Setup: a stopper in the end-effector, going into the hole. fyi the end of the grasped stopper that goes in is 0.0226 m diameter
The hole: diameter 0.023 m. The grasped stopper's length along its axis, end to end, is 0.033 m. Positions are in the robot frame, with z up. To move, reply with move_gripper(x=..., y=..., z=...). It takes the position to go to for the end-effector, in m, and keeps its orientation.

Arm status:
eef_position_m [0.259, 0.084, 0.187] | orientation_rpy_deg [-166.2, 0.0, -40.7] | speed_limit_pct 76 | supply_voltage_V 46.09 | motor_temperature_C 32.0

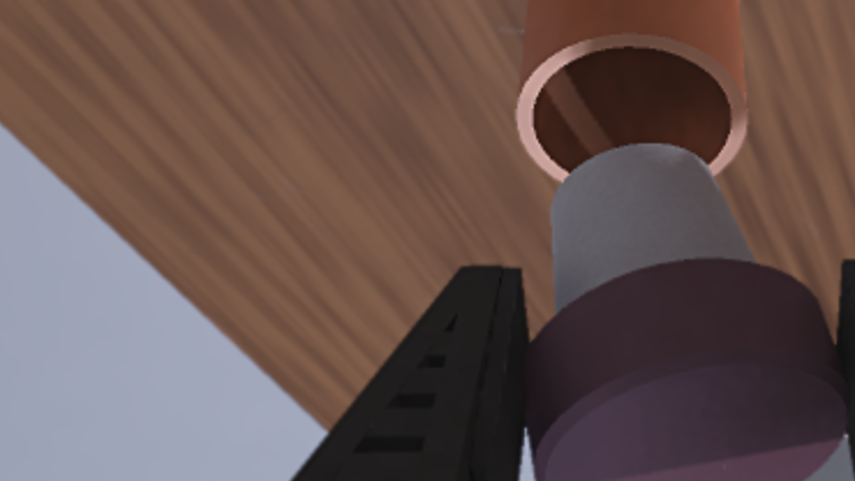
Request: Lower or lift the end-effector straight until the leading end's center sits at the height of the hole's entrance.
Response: move_gripper(x=0.259, y=0.084, z=0.178)
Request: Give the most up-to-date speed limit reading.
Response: 76%
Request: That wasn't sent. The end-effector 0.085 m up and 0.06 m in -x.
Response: move_gripper(x=0.199, y=0.084, z=0.272)
